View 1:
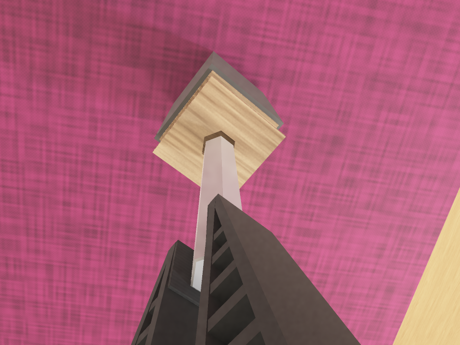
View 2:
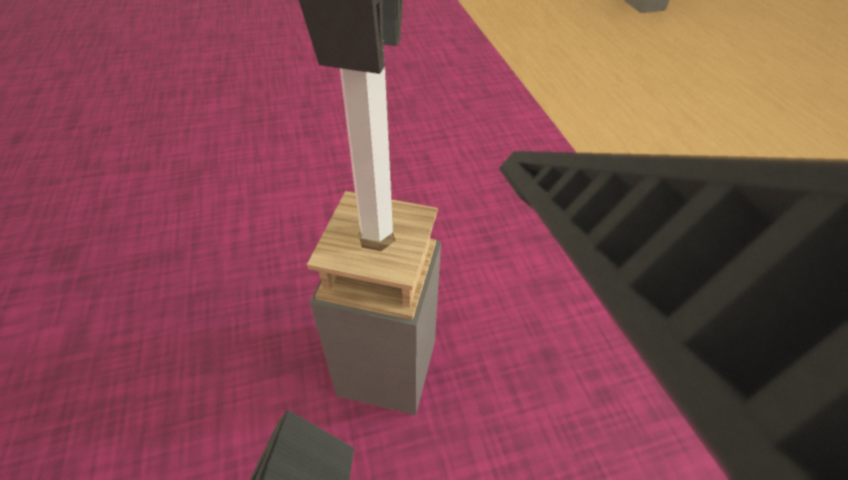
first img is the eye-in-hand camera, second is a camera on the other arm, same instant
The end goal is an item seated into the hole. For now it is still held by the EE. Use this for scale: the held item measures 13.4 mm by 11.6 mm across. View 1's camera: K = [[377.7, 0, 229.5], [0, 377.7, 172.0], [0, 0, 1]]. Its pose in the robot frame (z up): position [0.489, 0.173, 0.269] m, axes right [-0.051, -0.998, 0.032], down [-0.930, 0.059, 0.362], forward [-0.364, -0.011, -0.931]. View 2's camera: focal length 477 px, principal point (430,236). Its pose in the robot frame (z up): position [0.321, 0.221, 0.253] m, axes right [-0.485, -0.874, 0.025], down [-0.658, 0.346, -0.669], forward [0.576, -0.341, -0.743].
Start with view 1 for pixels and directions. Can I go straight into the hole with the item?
Yes. It's lined up and straight, so slide it straight in.
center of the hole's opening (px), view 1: (218,147)
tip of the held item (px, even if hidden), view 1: (218,150)
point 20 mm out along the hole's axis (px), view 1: (218,163)
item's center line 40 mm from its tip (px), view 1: (218,188)
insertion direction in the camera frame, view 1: [-0.03, -0.36, 0.93]
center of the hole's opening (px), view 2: (376,237)
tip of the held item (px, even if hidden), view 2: (376,229)
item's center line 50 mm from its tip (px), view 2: (366,119)
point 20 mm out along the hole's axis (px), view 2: (373,200)
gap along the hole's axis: 4.3 mm
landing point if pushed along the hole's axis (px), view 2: (376,237)
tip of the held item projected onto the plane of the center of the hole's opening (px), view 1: (218,147)
